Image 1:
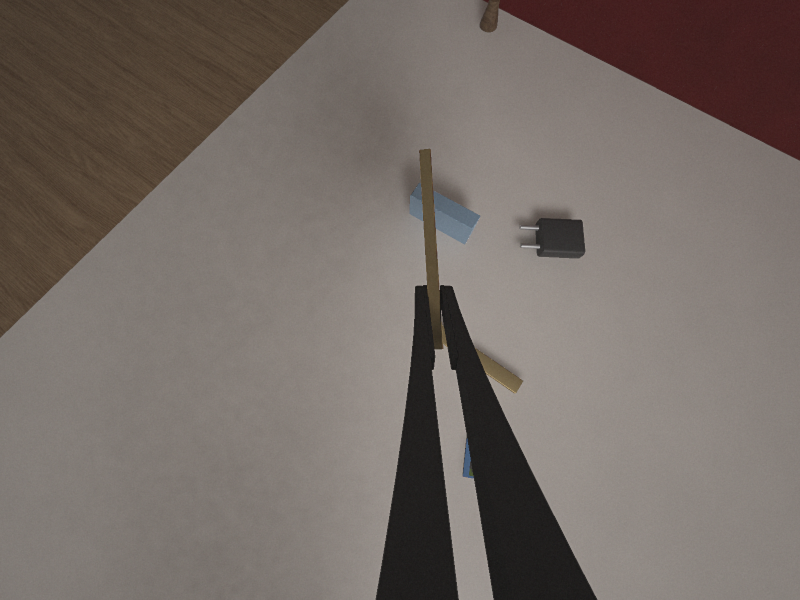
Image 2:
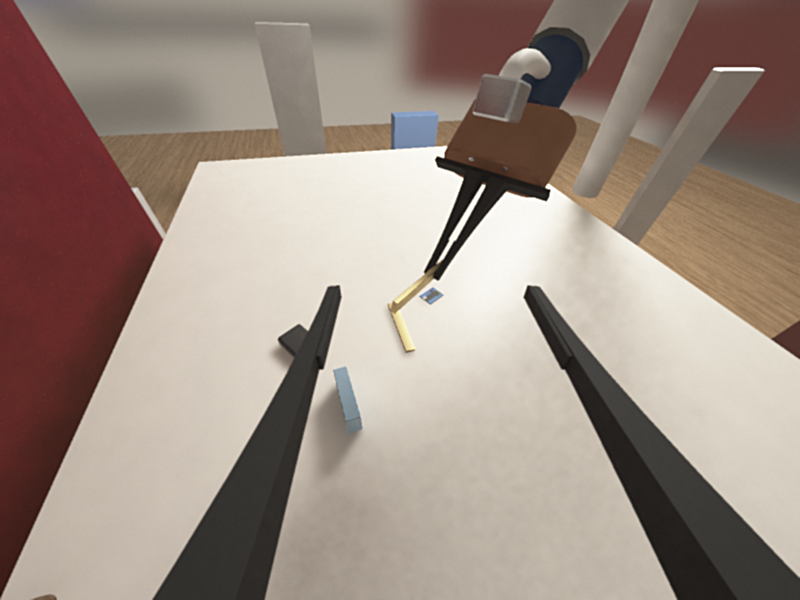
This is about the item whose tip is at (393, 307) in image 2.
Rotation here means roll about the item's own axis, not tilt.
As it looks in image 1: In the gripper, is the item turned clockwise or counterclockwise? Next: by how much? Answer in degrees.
Counterclockwise, 6.2 degrees
